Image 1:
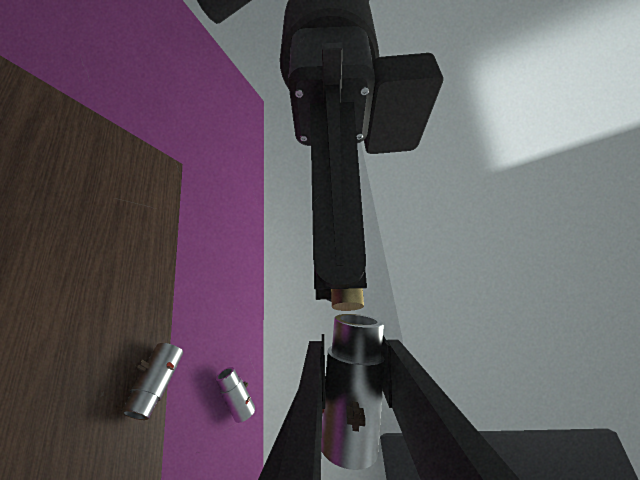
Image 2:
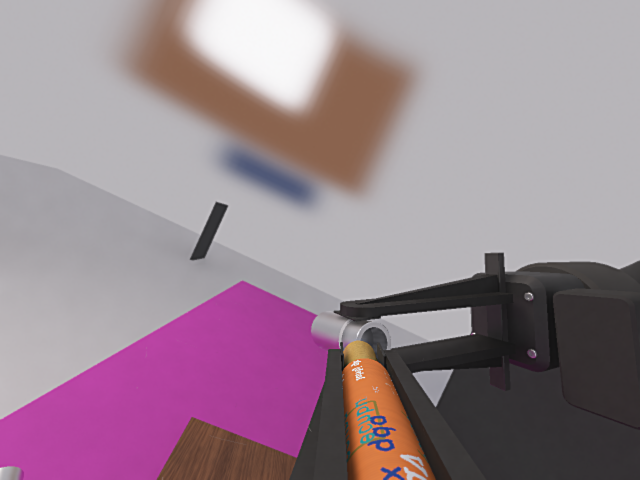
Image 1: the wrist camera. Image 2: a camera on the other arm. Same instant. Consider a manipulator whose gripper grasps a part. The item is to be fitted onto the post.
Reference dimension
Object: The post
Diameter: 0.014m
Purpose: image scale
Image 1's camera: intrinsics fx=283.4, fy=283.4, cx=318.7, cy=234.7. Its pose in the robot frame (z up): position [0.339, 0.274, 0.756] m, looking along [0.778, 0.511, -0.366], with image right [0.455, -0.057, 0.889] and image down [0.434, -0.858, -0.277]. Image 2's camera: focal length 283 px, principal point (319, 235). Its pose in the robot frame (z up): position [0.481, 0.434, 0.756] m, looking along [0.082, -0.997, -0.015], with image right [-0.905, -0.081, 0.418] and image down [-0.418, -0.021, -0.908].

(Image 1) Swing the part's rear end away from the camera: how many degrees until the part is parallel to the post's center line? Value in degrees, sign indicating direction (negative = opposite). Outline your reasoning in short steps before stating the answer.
If it were straight, the part would be seen about 77° from end-on
It's seen about 103° from end-on
Its rear end leans 103 - 77 = 26° further from the camera, so its leading end points nearer to the camera
So: -26
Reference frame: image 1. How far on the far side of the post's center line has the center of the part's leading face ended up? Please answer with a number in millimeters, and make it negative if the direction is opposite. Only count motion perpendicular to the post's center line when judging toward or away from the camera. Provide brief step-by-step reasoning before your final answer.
Image 1: leading end at (358, 319), post at (347, 306)
Image 2: leading end at (374, 343), post at (358, 357)
Let g be the gap along the axis, d the offset away from image 1's camera, and s the offset to the right in image 1
s ≈ 4.1 mm
In image 1 it looks 5.1 mm out along the axis: 0.97 g + 0.26 d = 5.1
In image 2 it looks 8.1 mm across the axis (right is positive): -0.95 d + 0.3 s = 8.1
Solving: g = 7.2 mm, d = -7.2 mm
So: -7.2
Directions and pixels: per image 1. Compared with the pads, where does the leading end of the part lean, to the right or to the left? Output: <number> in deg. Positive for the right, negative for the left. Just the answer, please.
+6
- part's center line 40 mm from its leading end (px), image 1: (350, 422)
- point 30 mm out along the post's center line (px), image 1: (352, 384)
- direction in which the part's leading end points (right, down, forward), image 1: [0.09, -1.00, 0.04]
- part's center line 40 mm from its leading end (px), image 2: (335, 332)
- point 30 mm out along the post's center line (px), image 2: (354, 337)
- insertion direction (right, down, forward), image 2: [-0.06, -0.07, -1.00]
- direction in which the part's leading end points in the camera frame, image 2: [0.39, -0.17, -0.90]
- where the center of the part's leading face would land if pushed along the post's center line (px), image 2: (376, 349)
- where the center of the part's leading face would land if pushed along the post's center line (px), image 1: (357, 301)
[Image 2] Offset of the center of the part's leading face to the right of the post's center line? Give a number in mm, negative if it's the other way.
+8.2
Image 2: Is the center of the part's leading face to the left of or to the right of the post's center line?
right
